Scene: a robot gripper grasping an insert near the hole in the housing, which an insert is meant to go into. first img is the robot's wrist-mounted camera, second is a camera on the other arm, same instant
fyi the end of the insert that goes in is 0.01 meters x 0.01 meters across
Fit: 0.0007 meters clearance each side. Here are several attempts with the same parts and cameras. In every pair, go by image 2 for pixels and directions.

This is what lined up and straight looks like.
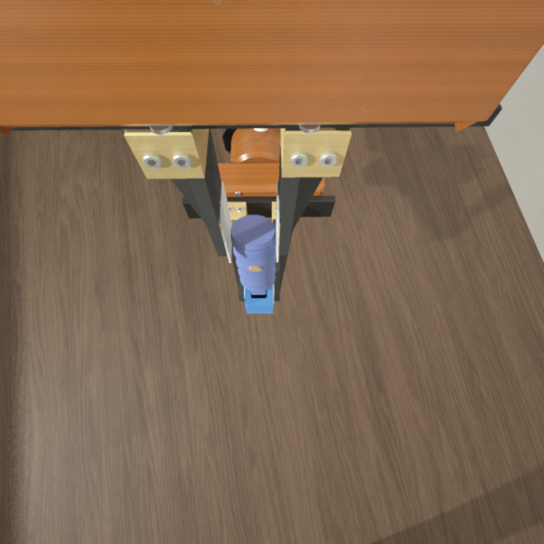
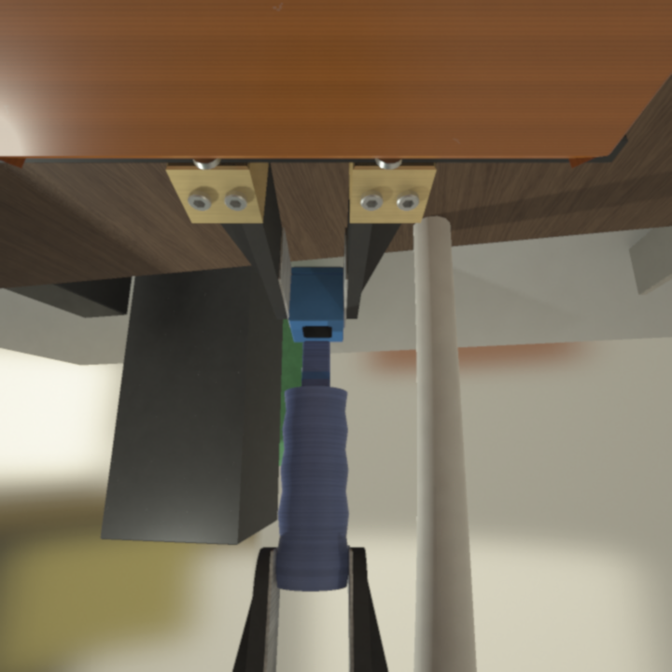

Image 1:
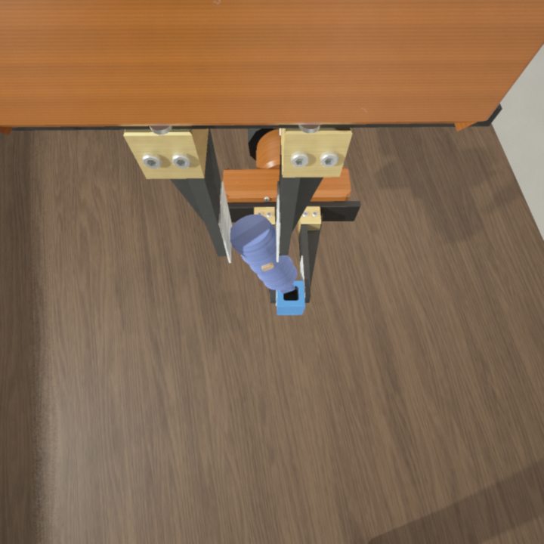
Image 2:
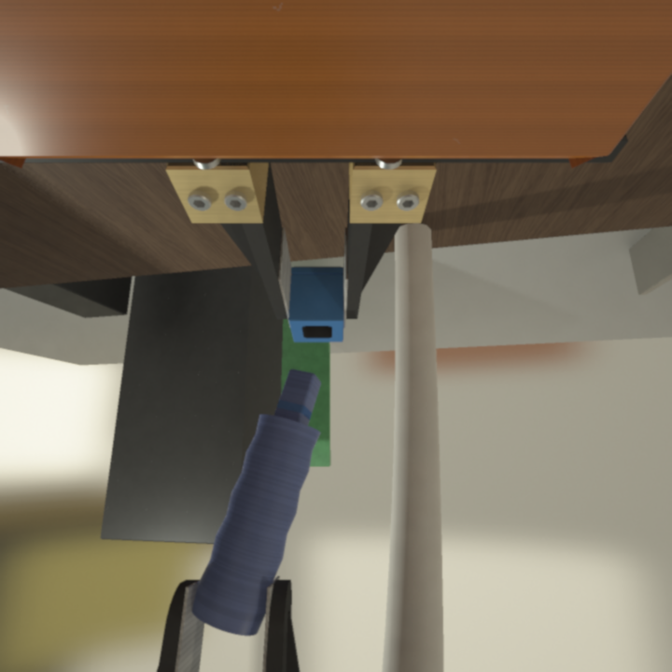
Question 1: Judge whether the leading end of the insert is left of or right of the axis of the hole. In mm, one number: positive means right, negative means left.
-3.9
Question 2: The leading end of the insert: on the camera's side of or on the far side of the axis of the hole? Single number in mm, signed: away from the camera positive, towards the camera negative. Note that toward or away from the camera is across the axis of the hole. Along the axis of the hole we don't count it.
+0.9
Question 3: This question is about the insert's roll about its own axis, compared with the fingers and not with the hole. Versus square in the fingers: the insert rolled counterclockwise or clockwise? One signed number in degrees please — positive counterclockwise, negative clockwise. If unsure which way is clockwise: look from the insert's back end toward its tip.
+13
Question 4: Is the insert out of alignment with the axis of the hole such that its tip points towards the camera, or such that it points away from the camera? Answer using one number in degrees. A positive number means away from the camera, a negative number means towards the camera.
-2
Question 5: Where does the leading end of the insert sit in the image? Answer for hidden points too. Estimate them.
[306, 375]
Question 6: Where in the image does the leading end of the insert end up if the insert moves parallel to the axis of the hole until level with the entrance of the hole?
[307, 332]

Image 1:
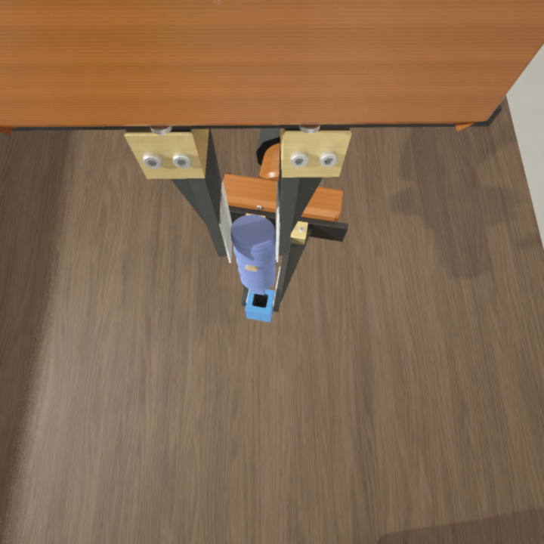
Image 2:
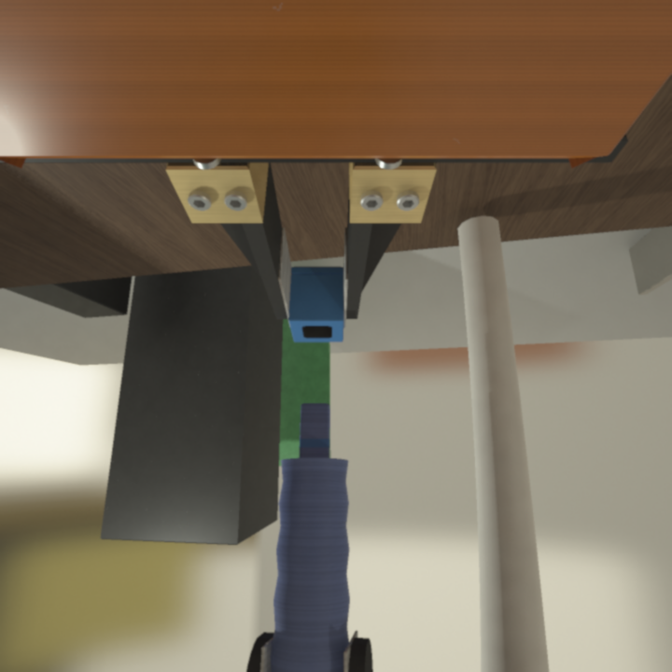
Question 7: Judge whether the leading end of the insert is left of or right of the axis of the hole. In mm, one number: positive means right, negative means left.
0.0
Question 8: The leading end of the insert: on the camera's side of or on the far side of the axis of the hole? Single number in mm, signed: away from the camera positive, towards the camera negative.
+0.5
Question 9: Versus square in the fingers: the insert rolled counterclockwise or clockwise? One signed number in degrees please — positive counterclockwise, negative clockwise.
-11
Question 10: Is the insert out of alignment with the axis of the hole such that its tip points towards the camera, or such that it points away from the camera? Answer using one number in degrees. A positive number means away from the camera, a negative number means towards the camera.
0
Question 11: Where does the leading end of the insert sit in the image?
[316, 406]
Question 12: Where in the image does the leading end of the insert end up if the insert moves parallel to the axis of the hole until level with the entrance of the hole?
[317, 332]
